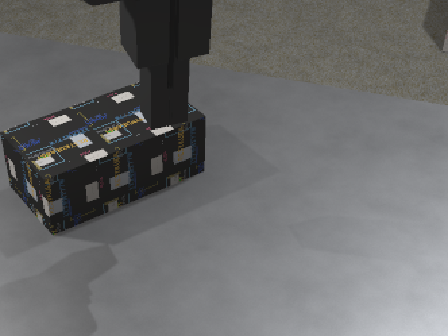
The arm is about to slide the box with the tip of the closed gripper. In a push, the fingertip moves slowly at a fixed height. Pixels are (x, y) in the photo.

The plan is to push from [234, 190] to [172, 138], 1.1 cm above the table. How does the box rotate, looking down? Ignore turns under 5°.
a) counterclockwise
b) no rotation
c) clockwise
a
